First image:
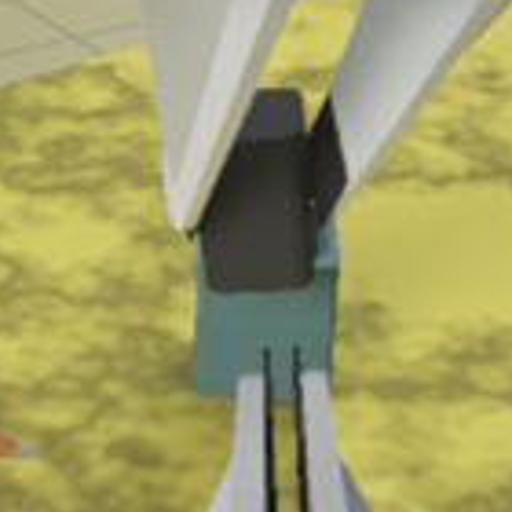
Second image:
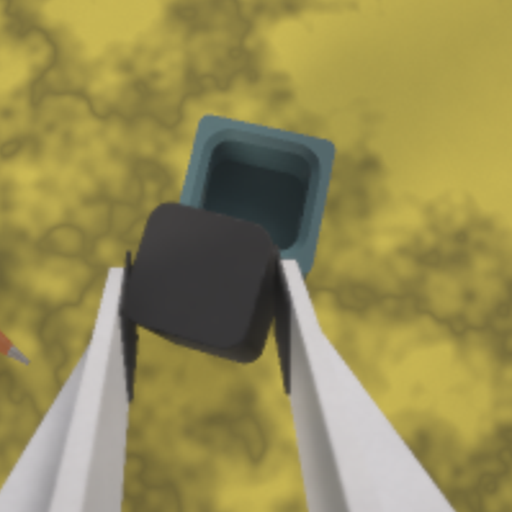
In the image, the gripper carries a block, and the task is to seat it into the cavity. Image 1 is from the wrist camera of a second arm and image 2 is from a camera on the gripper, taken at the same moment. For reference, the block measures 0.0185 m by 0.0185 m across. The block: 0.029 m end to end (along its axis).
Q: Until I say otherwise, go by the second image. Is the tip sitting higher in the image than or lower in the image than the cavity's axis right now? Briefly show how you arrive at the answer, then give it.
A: Tip at (222, 302), cavity at (254, 192)
Gap along the axis ≈ 5.6 mm
Pushed straight in, it lands at (222, 307)
Its miss has a component of 115.6 px toward the bottom of the picture
Scale that way ≈ 5.37 px/mm
Offset = 115.6 / 5.37 = 21.5 mm
Answer: Lower
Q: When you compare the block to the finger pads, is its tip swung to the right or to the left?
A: Right
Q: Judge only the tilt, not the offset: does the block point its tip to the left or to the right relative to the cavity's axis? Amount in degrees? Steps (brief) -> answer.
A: Tip at (222, 302)
20 mm back along its center line: (205, 283)
If it were straight, that would be at (224, 281)
The difference has a component of 19.7 px to the left
At about 6.67 px/mm, that's 19.7 / 6.67 = 3.0 mm
Its rear end leans asin(3.0 / 20) = 9° that way, so its tip points to the right
Answer: 9° right
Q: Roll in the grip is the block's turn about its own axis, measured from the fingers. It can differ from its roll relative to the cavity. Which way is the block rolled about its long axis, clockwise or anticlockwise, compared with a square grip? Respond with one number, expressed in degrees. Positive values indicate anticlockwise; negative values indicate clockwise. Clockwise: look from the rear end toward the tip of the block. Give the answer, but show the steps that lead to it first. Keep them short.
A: Across its tip, its midline runs from (207, 353) to (237, 252)
Square in the fingers, that would run from (225, 355) to (220, 250)
So it's rolled about 20° clockwise
Answer: -20
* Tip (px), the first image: (262, 263)
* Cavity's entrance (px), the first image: (267, 229)
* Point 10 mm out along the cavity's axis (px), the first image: (269, 181)
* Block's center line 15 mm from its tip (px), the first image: (253, 187)
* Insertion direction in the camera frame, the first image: [-0.05, 0.83, 0.56]
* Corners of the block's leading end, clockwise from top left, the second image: (187, 238), (288, 265), (258, 368), (157, 338)
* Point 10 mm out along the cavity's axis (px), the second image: (258, 175)
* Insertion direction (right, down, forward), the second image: [0.00, 0.21, 0.98]
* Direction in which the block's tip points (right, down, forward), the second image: [0.15, 0.20, 0.97]
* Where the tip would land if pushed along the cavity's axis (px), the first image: (261, 291)
